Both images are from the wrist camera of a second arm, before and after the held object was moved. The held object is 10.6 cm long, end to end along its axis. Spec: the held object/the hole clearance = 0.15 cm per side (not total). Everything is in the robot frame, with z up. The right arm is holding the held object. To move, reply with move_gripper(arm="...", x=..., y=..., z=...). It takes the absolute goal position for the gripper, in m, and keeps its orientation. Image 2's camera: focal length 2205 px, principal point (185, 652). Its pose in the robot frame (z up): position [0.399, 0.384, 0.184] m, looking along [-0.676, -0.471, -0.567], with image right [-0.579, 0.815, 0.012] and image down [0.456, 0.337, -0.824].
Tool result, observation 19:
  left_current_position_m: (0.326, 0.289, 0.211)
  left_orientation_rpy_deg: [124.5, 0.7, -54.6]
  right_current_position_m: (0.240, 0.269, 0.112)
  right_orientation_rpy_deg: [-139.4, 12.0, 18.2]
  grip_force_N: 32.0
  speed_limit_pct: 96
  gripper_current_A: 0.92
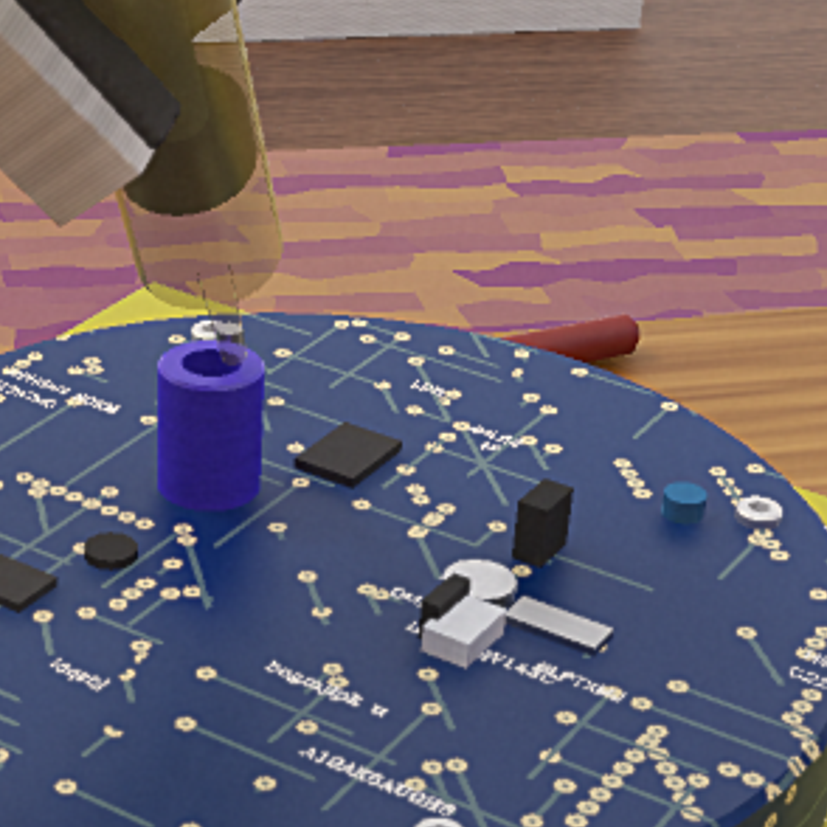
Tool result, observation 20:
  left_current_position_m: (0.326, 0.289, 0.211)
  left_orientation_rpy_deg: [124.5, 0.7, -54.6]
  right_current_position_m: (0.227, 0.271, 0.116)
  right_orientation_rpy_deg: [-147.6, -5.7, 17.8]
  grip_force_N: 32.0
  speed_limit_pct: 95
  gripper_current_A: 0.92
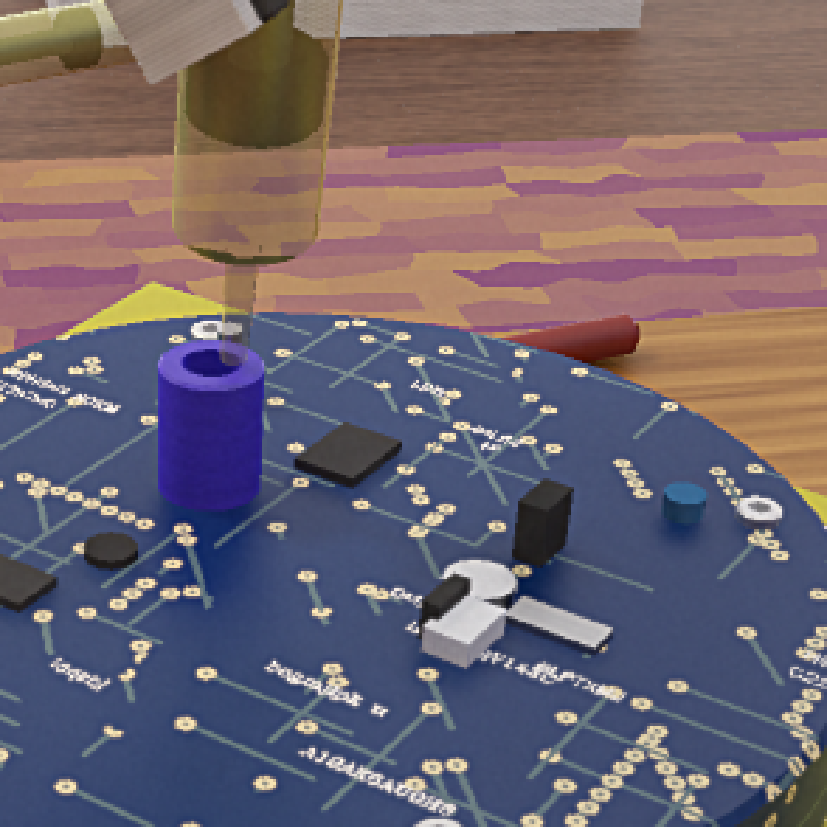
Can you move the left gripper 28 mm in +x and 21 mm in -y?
move_gripper(arm="left", x=0.354, y=0.268, z=0.211)

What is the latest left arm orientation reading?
[124.5, 0.7, -54.6]
